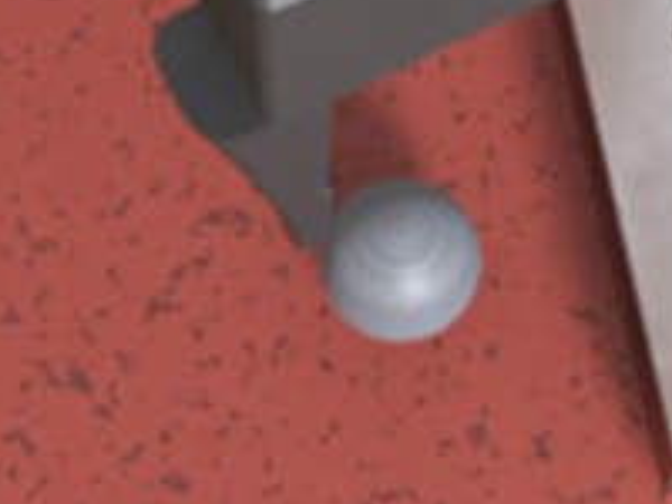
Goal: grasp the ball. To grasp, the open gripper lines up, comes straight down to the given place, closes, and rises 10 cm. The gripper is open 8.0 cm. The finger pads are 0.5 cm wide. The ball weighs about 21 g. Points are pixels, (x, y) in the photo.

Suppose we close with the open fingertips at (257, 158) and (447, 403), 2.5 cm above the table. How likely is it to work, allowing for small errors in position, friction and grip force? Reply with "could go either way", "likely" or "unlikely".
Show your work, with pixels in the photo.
Way in: clear.
The fingers overlap it by 1.2 cm from their tips.
They meet a corner or a slope.
That's too steep for friction to hold.
Answer: unlikely
